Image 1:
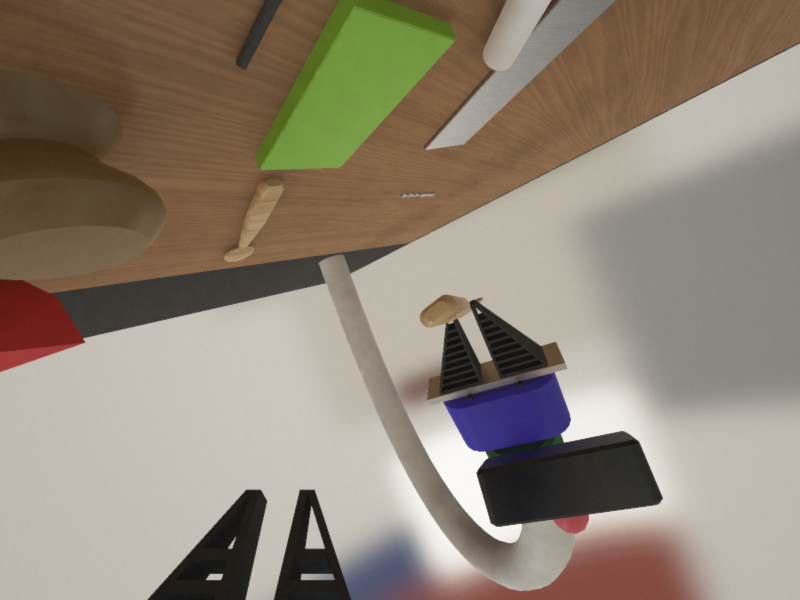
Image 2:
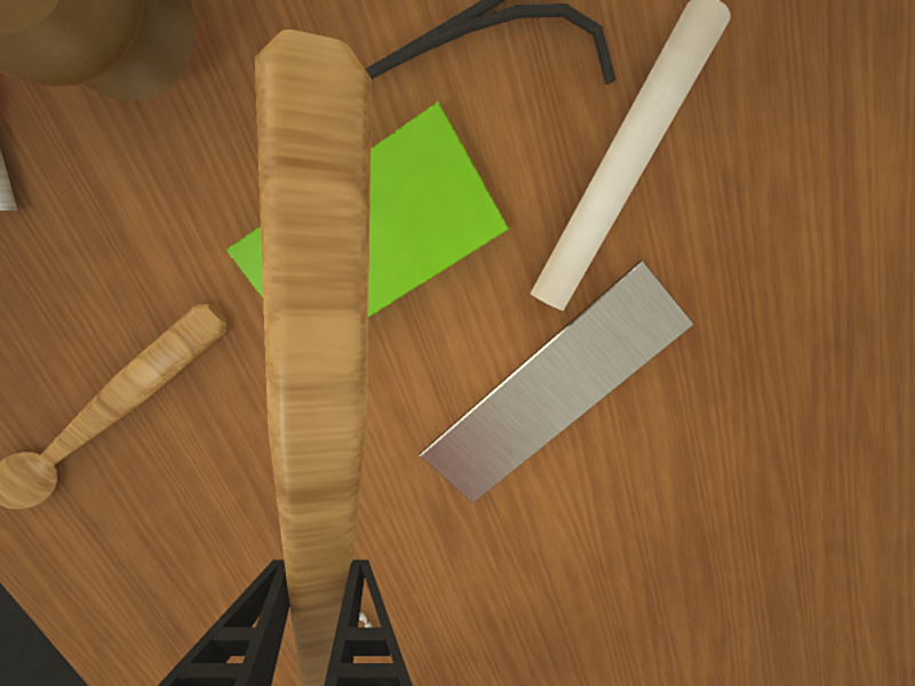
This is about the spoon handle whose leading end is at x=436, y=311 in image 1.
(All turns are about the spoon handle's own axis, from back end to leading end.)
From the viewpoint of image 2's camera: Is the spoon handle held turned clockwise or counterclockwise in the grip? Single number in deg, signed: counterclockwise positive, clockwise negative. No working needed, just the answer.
-18

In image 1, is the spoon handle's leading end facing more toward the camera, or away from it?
Toward

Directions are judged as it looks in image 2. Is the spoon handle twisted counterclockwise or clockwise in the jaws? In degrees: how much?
Clockwise, 18°
